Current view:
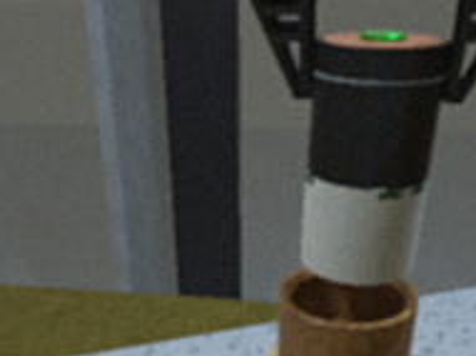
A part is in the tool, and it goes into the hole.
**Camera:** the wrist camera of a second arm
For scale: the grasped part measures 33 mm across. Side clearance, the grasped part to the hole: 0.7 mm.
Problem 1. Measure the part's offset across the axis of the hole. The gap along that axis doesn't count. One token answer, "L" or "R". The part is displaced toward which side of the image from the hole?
R
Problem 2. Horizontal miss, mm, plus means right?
1.5 mm
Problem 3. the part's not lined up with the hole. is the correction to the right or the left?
to the left
